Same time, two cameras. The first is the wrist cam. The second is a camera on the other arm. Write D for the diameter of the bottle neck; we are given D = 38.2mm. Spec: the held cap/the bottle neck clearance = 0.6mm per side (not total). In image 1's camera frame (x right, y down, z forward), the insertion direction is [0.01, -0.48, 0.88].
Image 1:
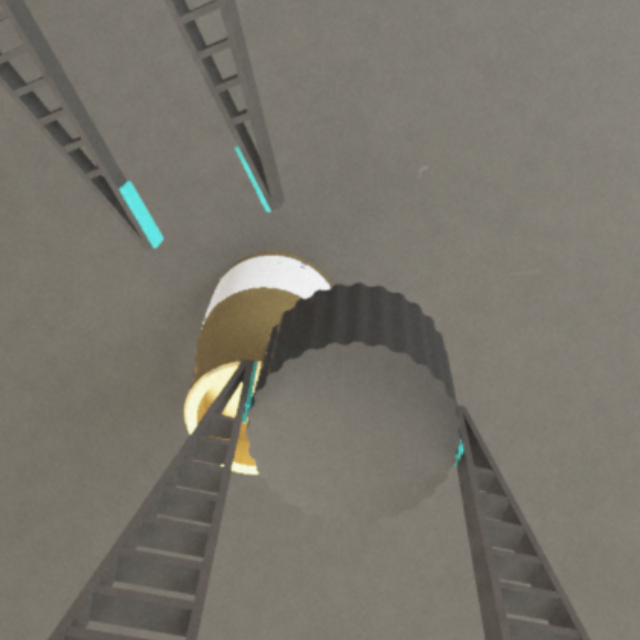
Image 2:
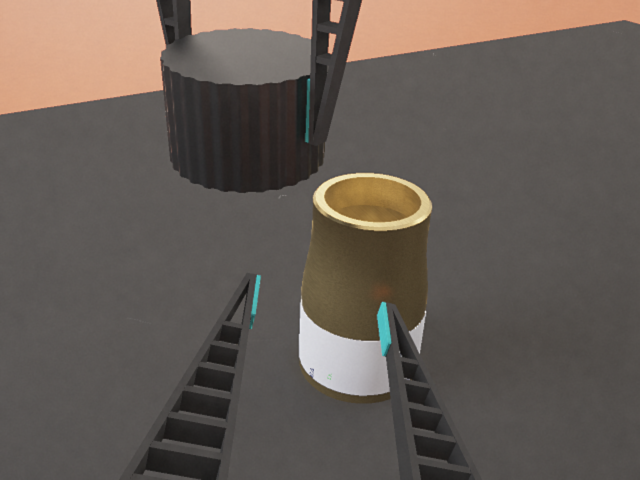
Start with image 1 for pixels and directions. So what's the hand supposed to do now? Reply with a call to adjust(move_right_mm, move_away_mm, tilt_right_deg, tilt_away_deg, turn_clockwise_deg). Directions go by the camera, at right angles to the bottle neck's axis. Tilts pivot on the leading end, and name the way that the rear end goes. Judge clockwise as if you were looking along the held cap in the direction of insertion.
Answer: adjust(-24.3, 34.2, 1, 3, 0)
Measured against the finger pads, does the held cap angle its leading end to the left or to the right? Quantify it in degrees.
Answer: right, 2°
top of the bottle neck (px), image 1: [252, 421]
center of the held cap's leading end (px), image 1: [355, 368]
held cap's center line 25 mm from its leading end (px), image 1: [353, 426]
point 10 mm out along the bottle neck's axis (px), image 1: [248, 443]
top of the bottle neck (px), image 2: [372, 198]
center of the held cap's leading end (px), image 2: [248, 154]
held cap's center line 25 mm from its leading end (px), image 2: [245, 69]
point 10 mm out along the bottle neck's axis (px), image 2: [375, 170]
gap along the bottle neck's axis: 21.6 mm
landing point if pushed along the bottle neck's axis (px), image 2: [249, 220]
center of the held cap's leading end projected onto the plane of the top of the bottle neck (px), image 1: [355, 324]
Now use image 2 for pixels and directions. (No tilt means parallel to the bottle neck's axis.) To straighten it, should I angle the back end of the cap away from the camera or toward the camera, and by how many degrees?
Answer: Away from the camera, 3 degrees
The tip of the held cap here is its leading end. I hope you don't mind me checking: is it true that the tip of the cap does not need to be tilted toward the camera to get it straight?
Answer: No
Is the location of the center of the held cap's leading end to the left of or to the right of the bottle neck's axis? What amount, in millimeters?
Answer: left, 38.0 mm
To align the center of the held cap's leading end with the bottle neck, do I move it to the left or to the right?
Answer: right
